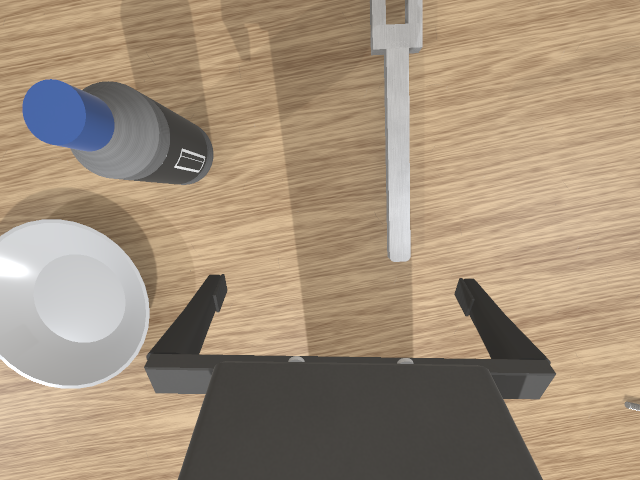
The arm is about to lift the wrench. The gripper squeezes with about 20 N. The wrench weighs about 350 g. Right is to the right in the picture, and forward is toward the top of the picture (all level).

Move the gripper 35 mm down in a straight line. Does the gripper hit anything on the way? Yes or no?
No
